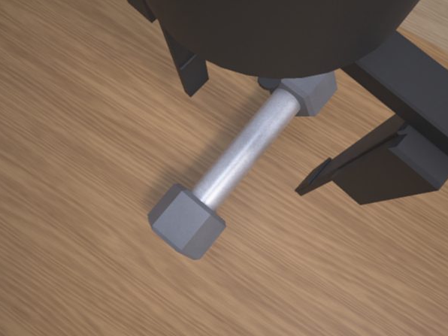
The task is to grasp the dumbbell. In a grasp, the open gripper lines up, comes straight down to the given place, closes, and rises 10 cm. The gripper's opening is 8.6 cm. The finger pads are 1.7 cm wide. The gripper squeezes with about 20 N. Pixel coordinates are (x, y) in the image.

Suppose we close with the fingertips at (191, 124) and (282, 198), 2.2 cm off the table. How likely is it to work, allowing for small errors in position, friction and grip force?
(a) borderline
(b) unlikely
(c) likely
a
